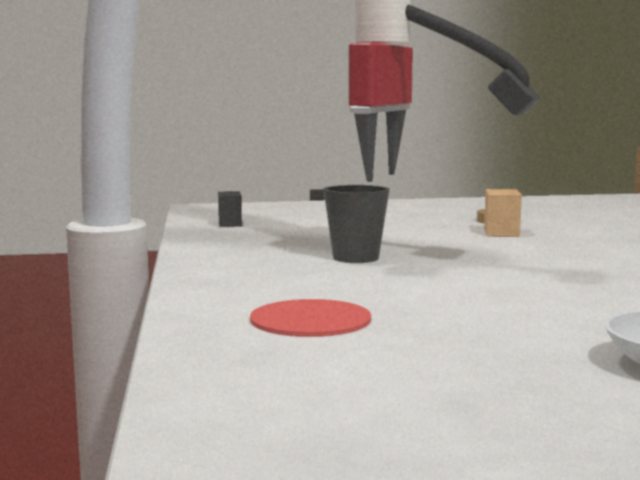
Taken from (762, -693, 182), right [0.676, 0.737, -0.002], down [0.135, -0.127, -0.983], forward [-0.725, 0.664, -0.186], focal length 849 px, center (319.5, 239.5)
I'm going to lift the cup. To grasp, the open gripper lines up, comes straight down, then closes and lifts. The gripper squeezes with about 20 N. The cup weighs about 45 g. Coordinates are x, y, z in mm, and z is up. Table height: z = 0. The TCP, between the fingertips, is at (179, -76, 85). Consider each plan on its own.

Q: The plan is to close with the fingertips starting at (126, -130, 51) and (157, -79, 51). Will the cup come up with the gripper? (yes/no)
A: yes

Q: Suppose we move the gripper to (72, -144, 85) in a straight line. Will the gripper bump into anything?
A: No.
